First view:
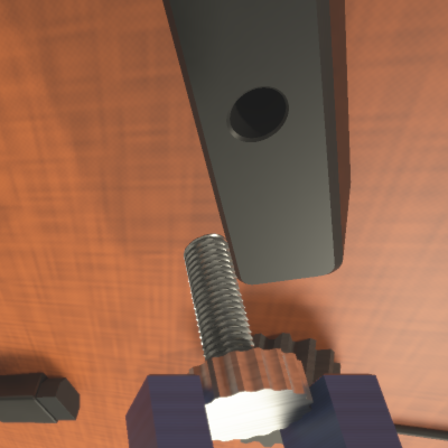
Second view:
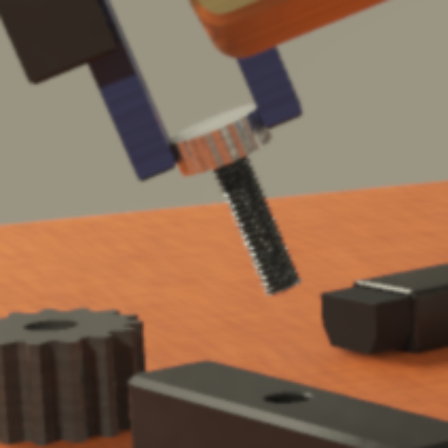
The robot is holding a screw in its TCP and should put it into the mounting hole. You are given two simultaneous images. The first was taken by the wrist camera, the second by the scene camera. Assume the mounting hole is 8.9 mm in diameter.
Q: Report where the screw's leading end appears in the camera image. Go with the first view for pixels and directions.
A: (204,248)

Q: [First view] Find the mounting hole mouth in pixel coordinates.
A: (256,115)

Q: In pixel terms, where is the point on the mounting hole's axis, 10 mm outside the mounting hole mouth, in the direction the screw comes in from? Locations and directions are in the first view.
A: (248,152)

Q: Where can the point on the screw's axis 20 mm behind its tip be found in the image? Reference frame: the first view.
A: (225,336)

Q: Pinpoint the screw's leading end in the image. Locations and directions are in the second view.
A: (284,288)

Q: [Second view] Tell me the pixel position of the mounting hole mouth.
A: (287,397)

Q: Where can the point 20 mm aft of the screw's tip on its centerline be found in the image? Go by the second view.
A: (244,196)

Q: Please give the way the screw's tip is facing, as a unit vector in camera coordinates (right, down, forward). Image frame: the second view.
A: [0.37, 0.90, 0.25]

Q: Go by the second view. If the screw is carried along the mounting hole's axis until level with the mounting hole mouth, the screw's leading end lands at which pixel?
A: (289,382)

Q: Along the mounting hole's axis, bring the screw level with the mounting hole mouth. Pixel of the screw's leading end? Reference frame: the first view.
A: (221,180)

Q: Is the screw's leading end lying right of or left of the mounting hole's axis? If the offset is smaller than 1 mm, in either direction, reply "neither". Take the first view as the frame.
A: Left

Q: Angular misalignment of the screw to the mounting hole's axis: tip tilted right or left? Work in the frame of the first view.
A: Left

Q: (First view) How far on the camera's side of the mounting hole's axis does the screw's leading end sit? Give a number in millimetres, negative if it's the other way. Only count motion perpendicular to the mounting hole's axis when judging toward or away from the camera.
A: -13.1

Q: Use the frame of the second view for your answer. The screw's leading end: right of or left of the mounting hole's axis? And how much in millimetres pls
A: 0.4 mm right

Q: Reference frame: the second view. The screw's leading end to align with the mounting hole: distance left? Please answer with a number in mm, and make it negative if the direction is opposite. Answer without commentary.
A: +0.4
